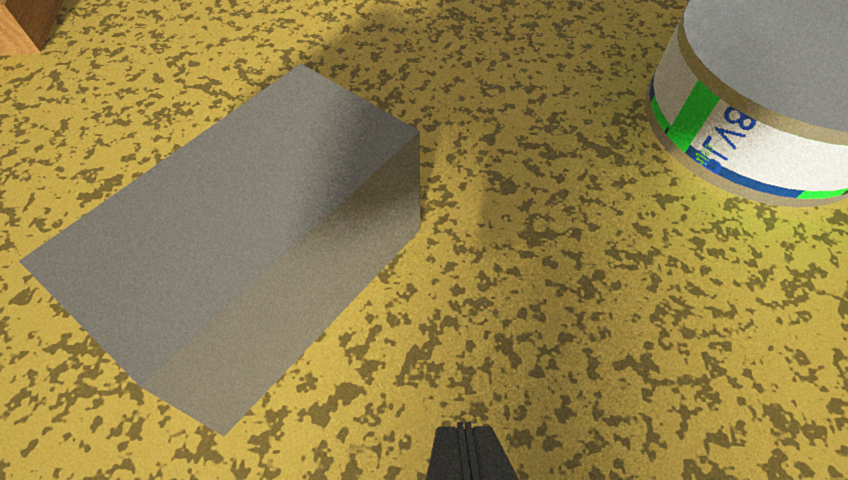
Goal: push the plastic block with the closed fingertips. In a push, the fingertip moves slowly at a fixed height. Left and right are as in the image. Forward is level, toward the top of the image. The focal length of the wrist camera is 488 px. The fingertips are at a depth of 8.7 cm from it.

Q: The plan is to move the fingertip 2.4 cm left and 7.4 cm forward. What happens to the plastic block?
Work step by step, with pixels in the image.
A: The push goes from (462, 463) to (359, 152).
In the image, it goes mostly up.
The center of mass is at (264, 242). Projected to the push's height, it's at (243, 201).
The push's line passes right of the center of mass.
Pushing up, right of the center of mass, turns it counterclockwise.
Answer: It slides, and turns counterclockwise by about 20° (seen from above).
